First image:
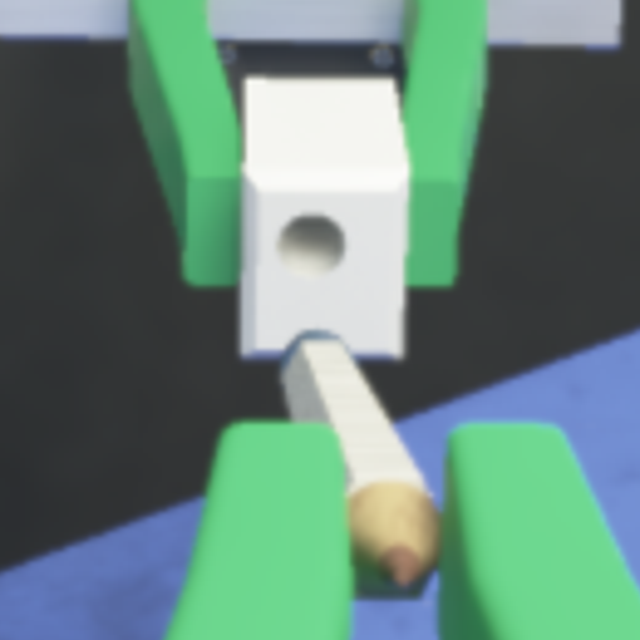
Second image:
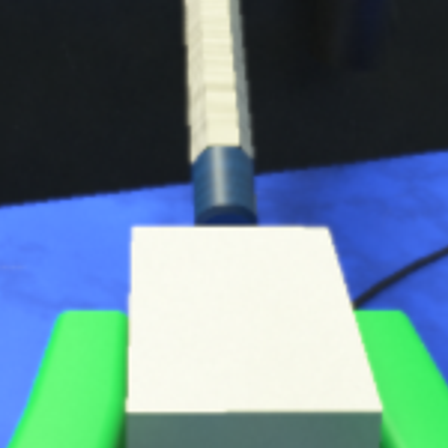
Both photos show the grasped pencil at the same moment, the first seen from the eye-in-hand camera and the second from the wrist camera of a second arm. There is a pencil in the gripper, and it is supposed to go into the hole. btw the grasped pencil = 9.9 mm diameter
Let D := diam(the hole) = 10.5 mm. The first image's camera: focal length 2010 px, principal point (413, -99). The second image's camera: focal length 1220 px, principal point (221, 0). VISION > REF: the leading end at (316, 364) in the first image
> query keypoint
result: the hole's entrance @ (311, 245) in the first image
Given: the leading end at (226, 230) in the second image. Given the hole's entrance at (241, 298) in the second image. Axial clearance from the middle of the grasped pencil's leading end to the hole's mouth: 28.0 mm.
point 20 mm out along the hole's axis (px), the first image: (314, 306)
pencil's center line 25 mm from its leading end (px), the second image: (219, 115)
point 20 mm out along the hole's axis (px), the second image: (231, 227)
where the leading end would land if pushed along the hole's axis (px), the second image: (239, 330)
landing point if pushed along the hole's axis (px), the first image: (311, 274)

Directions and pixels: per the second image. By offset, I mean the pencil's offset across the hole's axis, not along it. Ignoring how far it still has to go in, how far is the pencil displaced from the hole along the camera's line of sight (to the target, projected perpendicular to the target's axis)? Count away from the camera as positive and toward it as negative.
+4.6 mm

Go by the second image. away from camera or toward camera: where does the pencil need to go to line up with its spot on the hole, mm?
toward camera, 4.6 mm

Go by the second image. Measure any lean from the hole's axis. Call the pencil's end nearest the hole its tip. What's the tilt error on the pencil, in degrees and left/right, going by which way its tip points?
3° left

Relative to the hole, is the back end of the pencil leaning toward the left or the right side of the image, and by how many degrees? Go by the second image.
Toward the right side, 3 degrees

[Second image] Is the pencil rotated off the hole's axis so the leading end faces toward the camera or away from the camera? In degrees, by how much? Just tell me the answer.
22° away

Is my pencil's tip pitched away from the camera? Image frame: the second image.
Yes.

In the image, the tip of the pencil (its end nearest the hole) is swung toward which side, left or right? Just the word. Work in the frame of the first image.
left

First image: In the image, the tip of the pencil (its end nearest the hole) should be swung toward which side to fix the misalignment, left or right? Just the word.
right
